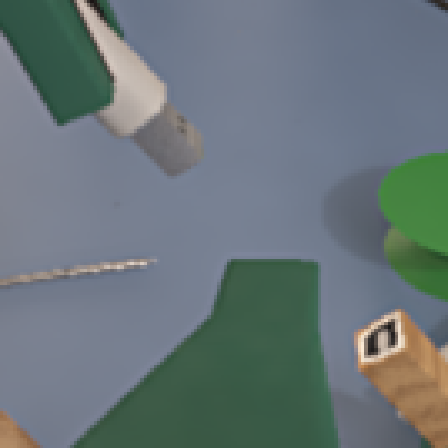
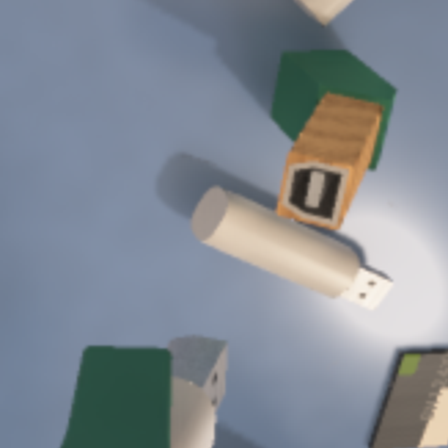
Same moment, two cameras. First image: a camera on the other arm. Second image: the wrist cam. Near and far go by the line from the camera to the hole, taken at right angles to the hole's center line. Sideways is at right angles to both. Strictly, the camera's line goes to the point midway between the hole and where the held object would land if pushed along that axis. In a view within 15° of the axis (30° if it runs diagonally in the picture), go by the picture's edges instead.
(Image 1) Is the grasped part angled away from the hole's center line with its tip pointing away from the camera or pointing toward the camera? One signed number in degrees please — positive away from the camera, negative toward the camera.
0

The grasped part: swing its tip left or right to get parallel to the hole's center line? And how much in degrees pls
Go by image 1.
0 degrees

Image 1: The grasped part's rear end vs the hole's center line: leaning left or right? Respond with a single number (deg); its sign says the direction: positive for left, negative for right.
0

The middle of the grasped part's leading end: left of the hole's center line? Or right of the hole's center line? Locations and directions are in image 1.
Left

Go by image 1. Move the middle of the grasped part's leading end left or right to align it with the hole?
Right
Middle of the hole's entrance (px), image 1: (380, 339)
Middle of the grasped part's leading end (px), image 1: (187, 159)
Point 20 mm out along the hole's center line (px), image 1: (322, 278)
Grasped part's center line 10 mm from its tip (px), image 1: (149, 121)
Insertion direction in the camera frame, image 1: [0.61, 0.55, 0.56]
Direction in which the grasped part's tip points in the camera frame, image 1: [0.61, 0.56, 0.56]
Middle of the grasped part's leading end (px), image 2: (199, 361)
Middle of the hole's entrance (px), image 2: (314, 191)
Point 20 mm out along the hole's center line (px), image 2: (286, 243)
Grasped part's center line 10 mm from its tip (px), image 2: (174, 404)
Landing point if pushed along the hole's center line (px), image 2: (297, 188)
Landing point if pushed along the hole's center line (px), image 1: (368, 346)
